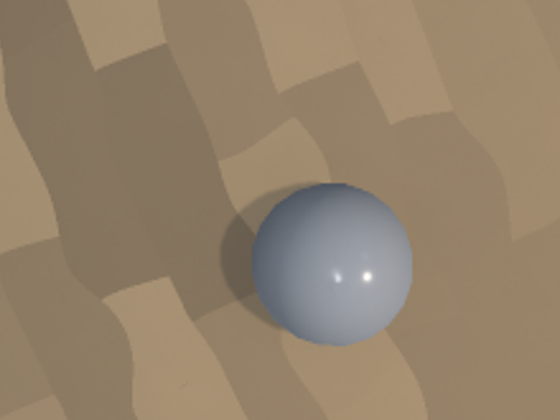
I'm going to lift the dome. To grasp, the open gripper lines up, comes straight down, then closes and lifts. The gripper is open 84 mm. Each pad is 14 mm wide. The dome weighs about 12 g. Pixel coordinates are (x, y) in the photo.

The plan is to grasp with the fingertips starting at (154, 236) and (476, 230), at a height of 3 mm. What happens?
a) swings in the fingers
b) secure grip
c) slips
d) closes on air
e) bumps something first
b
